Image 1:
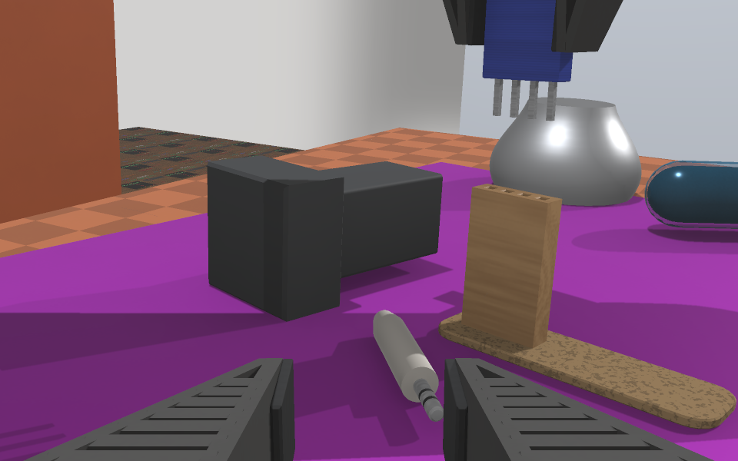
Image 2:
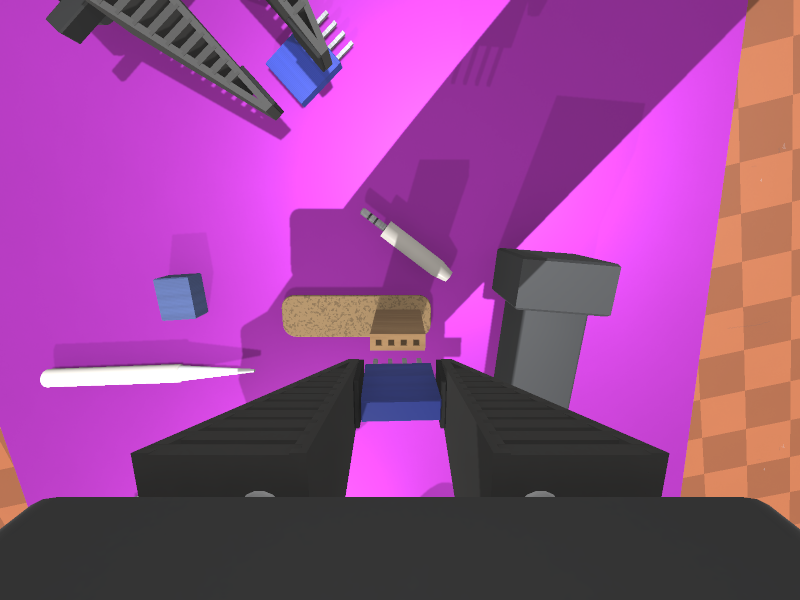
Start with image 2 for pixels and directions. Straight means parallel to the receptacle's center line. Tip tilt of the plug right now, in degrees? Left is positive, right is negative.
+2°
